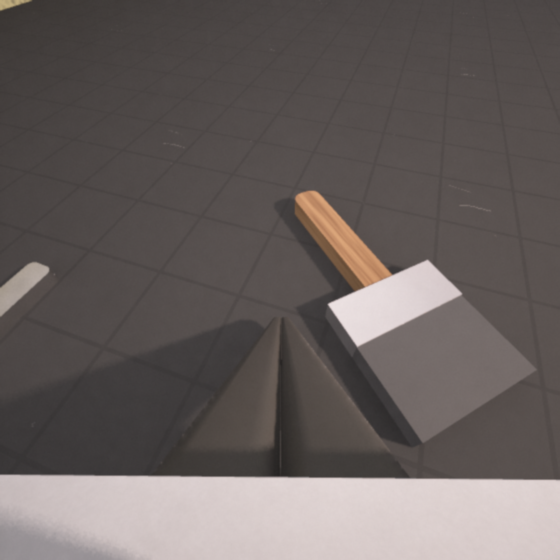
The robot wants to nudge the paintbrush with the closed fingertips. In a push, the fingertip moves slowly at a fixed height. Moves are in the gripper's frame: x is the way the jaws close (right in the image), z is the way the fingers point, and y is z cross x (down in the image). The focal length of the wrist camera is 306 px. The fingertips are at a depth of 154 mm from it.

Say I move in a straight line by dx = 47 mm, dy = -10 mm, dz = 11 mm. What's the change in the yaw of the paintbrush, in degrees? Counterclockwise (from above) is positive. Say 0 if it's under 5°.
0
